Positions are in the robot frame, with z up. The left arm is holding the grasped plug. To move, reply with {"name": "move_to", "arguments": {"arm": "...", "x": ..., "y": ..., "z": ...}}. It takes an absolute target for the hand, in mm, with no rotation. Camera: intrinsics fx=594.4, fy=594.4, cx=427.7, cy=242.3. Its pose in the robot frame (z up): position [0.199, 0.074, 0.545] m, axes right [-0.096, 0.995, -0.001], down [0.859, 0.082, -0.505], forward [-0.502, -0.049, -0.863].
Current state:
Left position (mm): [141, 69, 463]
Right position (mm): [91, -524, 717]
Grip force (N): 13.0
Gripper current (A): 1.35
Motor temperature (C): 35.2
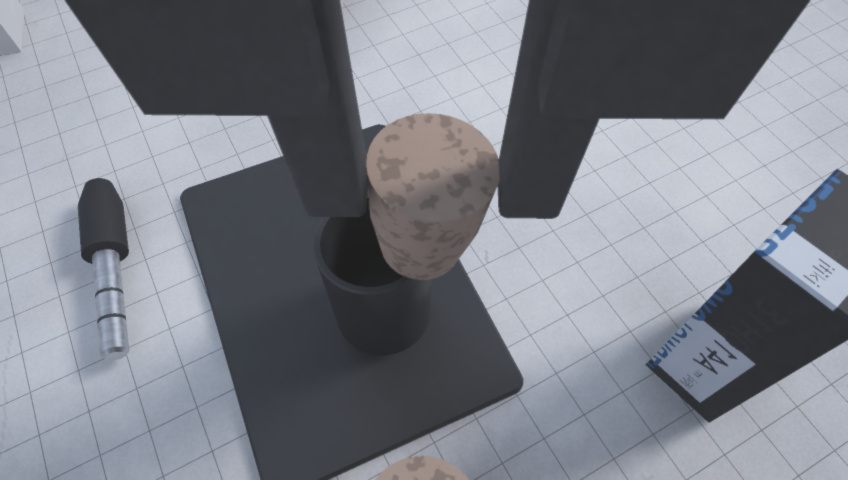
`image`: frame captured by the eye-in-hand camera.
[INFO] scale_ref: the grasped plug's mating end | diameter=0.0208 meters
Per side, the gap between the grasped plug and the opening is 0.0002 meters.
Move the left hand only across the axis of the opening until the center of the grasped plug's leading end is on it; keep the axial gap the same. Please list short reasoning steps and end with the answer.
Now at [141, 69, 463]
Move by [0, -10, 0]
x: 141 + 0 = 141
y: 69 - 10 = 59
z: 463 + 0 = 463
So: {"name": "move_to", "arguments": {"arm": "left", "x": 141, "y": 59, "z": 463}}
